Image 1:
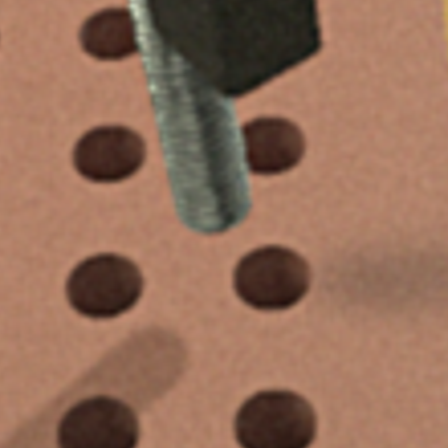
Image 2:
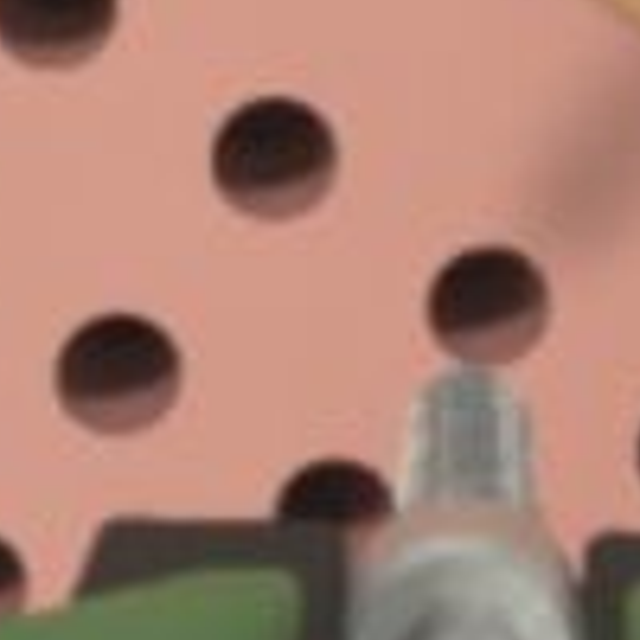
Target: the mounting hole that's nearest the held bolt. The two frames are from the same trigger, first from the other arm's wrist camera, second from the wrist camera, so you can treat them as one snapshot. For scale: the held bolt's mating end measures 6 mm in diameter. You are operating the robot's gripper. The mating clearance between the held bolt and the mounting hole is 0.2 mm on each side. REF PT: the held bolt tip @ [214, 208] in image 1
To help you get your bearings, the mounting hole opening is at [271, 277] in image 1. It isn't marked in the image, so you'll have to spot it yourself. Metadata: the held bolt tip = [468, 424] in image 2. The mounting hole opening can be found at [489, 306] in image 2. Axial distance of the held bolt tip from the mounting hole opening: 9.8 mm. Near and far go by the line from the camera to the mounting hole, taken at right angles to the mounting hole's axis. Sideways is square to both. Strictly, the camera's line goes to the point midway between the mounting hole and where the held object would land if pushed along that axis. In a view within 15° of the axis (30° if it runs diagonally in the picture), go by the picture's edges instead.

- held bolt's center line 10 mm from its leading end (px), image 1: [195, 115]
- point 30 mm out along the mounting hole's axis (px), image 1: [246, 27]
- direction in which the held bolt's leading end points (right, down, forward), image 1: [0.13, 0.69, 0.71]
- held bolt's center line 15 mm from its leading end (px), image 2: [465, 521]
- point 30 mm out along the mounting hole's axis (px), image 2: [576, 492]
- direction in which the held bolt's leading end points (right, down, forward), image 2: [0.01, -0.11, 0.99]
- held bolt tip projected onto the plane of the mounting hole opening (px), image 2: [446, 367]
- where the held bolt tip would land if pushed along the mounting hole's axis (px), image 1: [224, 280]
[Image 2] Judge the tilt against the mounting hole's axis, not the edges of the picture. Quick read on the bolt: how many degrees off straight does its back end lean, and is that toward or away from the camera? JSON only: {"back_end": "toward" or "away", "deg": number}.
{"back_end": "toward", "deg": 3}
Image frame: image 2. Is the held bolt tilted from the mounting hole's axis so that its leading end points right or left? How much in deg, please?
right, 6°
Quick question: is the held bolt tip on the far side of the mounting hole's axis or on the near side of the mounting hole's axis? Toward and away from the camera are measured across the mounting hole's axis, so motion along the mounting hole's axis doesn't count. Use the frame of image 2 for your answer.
far side
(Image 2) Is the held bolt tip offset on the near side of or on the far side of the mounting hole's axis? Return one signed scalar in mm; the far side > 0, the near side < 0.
2.0
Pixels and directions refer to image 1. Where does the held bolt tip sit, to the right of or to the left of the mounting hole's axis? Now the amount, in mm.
left, 3.8 mm
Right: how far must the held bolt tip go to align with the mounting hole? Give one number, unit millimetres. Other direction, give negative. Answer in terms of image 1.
3.8
